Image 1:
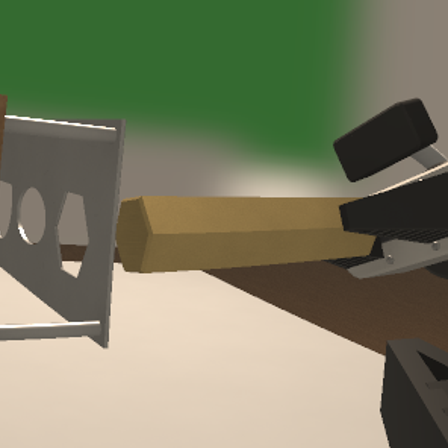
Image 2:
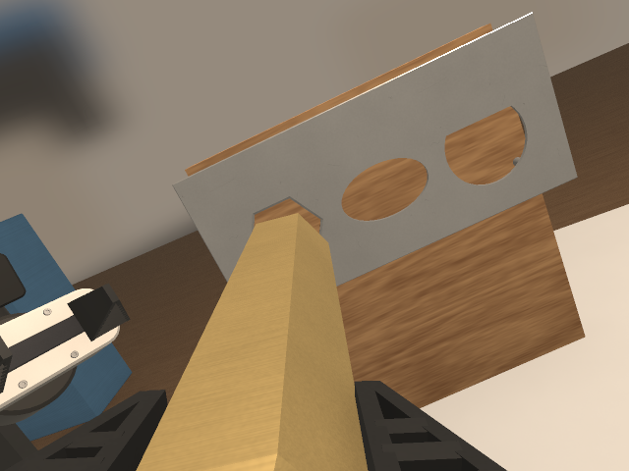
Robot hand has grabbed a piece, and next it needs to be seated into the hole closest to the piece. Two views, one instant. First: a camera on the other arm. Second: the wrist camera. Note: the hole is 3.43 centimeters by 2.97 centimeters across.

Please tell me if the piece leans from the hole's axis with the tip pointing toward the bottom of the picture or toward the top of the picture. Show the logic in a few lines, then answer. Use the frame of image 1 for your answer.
Tip at (130, 235)
50 mm back along its center line: (234, 232)
If it were straight, that would be at (231, 236)
The difference has a component of 3.8 px toward the top of the picture
At about 2.3 px/mm, that's 3.8 / 2.3 = 1.7 mm
Its tail end leans asin(1.7 / 50) = 2° that way, so its tip points toward the bottom of the picture
Final answer: Down
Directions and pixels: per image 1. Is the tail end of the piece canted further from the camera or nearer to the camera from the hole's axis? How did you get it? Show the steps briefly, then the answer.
Tip at (130, 235)
50 mm back along its center line: (234, 232)
If it were straight, that would be at (231, 236)
The difference has a component of 3.2 px nearer to the camera
At about 1.41 px/mm, that's 3.2 / 1.41 = 2.3 mm
Its tail end leans asin(2.3 / 50) = 3° that way, so its tip points further from the camera
Final answer: Nearer
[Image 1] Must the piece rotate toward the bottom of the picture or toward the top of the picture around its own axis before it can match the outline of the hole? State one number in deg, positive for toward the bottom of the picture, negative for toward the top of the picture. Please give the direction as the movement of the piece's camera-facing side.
10
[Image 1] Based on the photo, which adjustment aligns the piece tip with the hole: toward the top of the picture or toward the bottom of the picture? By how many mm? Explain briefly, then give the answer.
Tip at (130, 235), hole at (74, 233)
Gap along the axis ≈ 23.7 mm
Pushed straight in, it lands at (74, 233)
Its miss has a component of 0.1 px toward the bottom of the picture
Scale that way ≈ 2.7 px/mm
Offset = 0.1 / 2.7 = 0.0 mm
Final answer: 0.0 mm
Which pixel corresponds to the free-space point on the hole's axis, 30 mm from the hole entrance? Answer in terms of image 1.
(144, 235)
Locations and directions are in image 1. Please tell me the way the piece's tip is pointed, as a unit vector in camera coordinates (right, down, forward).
[-0.81, -0.05, -0.59]
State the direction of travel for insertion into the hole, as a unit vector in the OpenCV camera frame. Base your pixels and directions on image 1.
[-0.78, -0.09, -0.62]
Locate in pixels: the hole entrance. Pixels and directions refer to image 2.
(286, 235)
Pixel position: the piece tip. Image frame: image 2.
(287, 252)
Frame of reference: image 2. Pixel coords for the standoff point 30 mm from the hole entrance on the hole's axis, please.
(287, 257)
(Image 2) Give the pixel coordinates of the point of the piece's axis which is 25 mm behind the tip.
(284, 273)
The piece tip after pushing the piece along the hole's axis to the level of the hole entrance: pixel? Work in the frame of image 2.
(286, 236)
